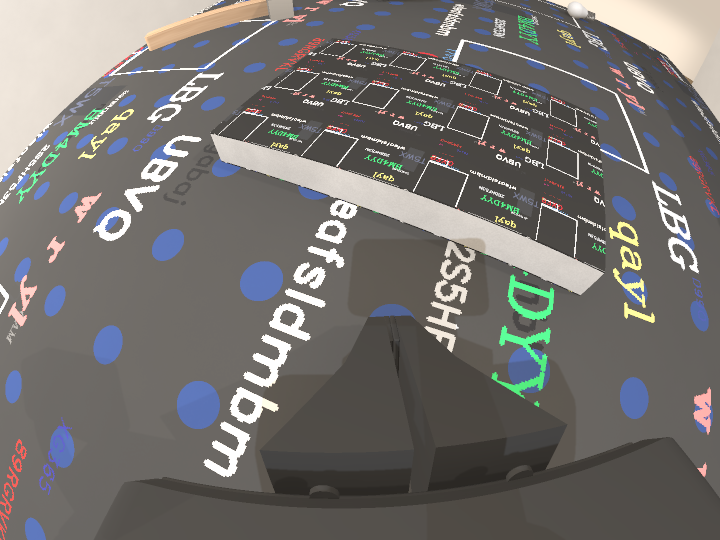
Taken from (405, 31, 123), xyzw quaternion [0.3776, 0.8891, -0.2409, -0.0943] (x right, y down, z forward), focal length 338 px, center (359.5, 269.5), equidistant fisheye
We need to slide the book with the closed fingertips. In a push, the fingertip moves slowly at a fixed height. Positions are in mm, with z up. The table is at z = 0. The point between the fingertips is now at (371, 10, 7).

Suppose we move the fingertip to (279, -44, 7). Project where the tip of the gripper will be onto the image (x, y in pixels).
(425, 147)

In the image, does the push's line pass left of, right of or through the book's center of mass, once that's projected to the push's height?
Through it

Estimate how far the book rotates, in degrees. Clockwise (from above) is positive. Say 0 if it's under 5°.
0

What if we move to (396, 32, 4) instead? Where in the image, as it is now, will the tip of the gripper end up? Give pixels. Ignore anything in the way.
(384, 428)

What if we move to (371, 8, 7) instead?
(384, 331)

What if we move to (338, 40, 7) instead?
(503, 324)

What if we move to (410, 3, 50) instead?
(258, 371)
